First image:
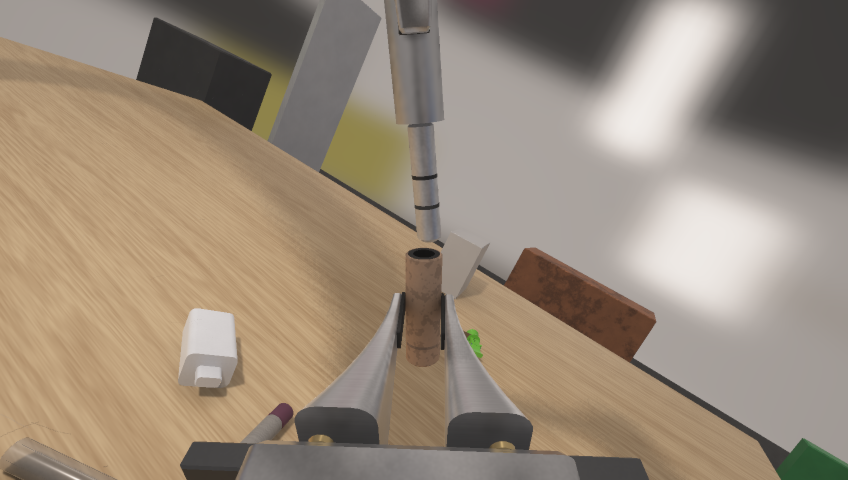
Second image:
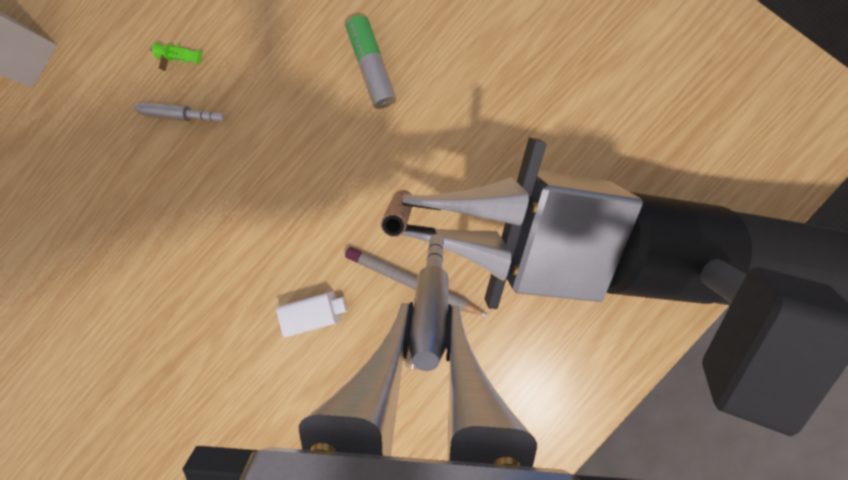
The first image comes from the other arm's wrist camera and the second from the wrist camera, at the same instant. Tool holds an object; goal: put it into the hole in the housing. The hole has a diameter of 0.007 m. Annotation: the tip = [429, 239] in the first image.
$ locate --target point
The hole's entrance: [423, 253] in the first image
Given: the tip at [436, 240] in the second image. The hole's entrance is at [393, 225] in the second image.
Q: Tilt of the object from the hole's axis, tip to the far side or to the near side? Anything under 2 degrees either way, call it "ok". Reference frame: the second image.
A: Near side
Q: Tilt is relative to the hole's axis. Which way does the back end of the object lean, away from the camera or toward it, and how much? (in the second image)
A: Away from the camera, 5.1 degrees.
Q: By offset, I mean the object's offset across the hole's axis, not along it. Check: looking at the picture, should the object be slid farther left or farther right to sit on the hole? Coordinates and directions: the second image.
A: Farther left
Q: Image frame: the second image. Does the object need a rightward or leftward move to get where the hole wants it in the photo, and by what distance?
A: Leftward, 20.2 mm
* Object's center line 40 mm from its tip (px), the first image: [416, 76]
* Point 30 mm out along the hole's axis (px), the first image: [425, 158]
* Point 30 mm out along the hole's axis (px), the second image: [382, 252]
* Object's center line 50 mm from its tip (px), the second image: [430, 313]
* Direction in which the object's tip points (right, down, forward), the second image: [0.07, -0.47, 0.88]
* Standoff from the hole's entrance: 12.0 mm
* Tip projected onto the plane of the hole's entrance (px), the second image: [437, 229]
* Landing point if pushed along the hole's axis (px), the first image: [428, 280]
